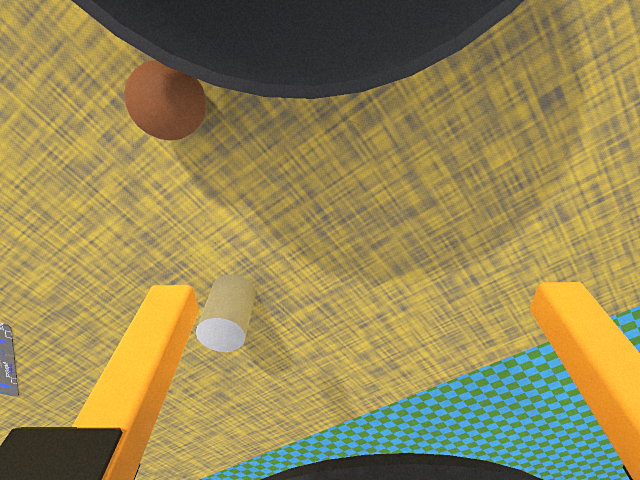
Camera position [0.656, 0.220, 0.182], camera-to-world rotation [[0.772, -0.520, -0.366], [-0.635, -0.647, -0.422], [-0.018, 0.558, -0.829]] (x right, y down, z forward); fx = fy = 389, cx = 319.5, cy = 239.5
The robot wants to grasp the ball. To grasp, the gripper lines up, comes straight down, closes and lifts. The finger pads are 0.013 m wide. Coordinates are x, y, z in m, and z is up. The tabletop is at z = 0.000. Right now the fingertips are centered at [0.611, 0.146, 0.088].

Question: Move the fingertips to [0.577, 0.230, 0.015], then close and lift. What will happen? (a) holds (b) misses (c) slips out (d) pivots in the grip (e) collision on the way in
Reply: a

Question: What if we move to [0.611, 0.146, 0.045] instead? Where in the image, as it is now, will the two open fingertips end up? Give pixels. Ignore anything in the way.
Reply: [226, 227] and [486, 224]

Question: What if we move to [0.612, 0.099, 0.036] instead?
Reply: [302, 278] and [526, 276]

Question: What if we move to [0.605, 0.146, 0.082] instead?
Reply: [189, 294] and [506, 292]

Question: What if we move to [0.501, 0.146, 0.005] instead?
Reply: [117, 288] and [293, 286]

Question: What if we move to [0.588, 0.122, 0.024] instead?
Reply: [238, 261] and [451, 259]

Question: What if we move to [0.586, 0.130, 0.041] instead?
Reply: [216, 274] and [449, 272]
